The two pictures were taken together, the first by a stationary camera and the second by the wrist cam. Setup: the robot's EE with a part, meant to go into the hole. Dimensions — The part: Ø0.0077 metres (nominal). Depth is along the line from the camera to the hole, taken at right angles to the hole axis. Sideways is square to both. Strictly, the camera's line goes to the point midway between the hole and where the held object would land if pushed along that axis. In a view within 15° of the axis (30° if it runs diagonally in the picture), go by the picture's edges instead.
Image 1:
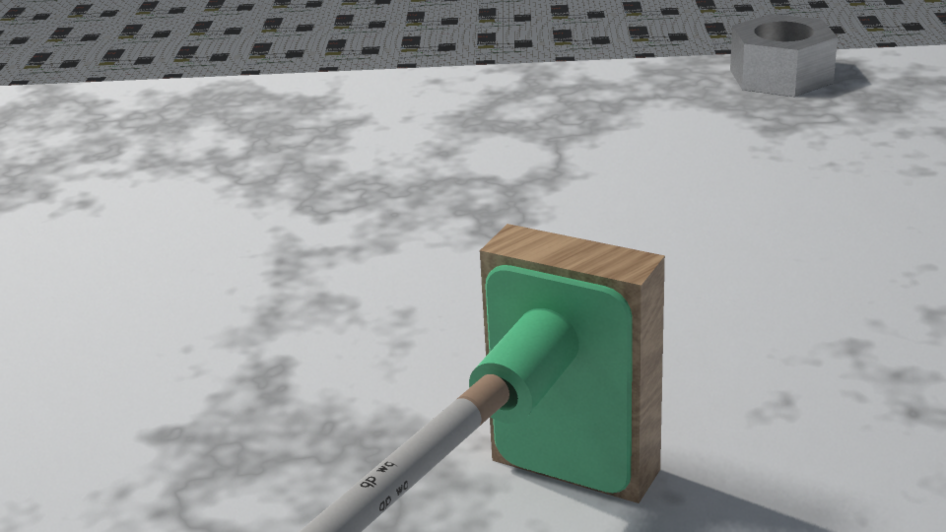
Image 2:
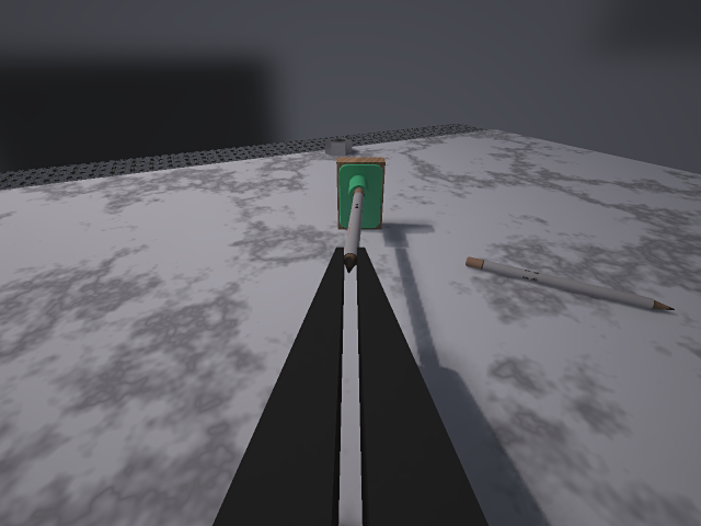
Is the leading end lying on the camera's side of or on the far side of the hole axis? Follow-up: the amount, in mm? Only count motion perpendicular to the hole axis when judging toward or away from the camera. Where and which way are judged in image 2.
2.7 mm to the camera's side
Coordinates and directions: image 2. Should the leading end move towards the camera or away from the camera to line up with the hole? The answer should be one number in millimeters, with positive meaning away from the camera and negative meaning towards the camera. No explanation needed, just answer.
2.7
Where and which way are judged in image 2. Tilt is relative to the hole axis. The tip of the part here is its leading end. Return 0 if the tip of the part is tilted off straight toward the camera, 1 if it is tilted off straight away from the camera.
1
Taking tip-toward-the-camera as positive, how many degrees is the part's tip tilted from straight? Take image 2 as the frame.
-5 degrees
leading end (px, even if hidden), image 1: (496, 387)
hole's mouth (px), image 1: (500, 393)
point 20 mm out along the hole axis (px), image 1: (457, 443)
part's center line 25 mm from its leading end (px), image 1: (434, 441)
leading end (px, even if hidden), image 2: (359, 192)
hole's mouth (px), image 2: (358, 194)
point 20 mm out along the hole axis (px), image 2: (359, 204)
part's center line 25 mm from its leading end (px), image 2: (357, 202)
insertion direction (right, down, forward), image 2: [0.00, -0.54, 0.84]
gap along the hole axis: 1.6 mm
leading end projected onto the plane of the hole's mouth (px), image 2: (359, 191)
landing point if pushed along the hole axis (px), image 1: (500, 383)
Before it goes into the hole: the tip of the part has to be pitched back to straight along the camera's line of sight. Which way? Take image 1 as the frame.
Toward the lens
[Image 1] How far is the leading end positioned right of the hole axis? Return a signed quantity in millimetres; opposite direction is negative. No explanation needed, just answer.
-1.4
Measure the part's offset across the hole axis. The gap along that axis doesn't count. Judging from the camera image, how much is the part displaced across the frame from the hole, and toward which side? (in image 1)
1.4 mm toward the left
